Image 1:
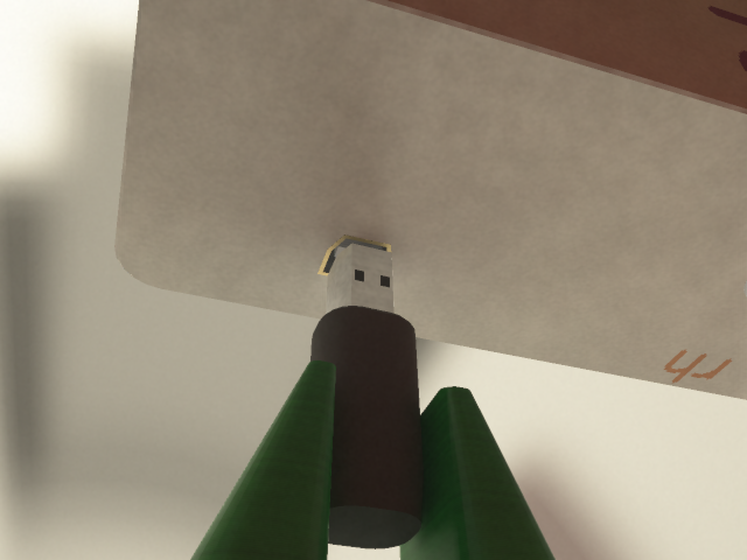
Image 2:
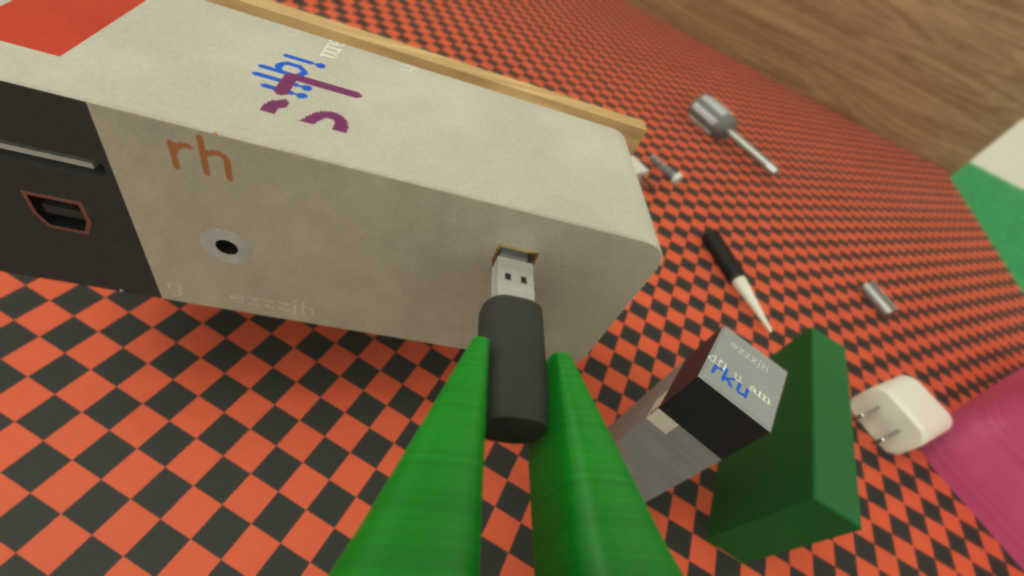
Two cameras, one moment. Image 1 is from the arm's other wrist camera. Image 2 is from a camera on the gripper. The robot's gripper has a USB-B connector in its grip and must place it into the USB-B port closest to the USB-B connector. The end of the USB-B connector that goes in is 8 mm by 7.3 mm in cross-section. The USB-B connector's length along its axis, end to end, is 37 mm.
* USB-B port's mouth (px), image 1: (358, 260)
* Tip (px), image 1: (363, 263)
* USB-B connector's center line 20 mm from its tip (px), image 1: (363, 387)
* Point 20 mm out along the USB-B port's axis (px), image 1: (358, 381)
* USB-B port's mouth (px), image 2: (512, 262)
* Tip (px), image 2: (510, 269)
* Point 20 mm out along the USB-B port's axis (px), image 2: (514, 335)
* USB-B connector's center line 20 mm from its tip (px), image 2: (510, 344)
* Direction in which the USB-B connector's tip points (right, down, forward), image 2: [-0.01, -0.75, 0.66]
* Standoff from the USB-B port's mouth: 2 mm
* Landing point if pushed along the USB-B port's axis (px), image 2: (509, 265)
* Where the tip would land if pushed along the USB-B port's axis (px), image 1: (363, 255)
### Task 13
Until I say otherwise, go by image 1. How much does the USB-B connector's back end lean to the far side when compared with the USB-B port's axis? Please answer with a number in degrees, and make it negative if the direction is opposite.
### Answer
0.0
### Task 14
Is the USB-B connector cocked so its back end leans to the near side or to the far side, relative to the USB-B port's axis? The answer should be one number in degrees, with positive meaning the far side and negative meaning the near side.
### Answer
0.0
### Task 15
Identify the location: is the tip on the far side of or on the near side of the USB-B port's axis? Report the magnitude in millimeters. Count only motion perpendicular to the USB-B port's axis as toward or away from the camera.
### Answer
1 mm to the near side
